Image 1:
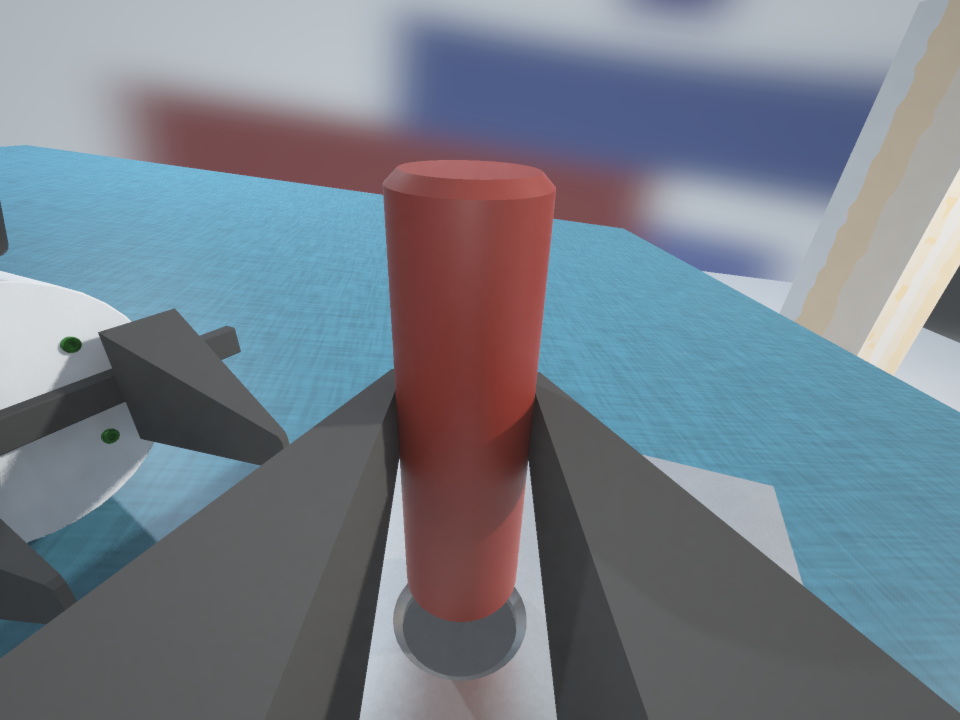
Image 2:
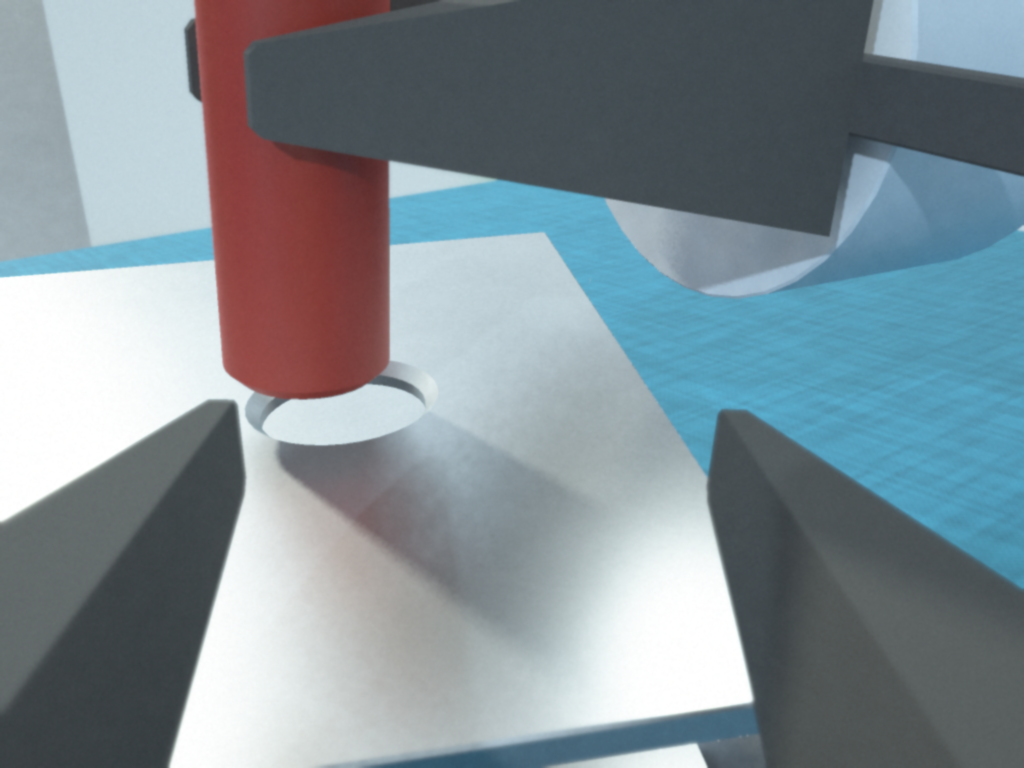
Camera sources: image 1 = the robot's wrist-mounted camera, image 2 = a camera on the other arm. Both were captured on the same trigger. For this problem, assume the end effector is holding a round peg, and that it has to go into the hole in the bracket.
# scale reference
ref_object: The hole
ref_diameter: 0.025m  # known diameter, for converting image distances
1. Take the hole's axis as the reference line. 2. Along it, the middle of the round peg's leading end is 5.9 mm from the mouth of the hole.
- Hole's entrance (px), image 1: (460, 613)
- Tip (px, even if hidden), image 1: (461, 575)
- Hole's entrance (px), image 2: (342, 397)
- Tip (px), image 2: (307, 370)
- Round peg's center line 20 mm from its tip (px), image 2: (302, 238)
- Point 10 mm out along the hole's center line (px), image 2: (334, 337)
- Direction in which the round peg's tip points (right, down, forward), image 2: [-0.05, 0.91, 0.41]
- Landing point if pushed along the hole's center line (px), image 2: (312, 406)
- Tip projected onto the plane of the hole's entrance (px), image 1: (460, 594)
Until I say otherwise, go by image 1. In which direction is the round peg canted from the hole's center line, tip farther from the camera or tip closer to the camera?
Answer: Farther
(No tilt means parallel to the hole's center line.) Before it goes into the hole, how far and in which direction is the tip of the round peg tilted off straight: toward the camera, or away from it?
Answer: 5° away from the camera
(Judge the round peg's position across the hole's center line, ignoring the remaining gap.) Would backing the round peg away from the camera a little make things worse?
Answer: Yes
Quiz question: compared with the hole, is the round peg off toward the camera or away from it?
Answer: Away from it
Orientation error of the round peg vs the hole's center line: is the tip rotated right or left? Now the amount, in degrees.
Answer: 1 degree right
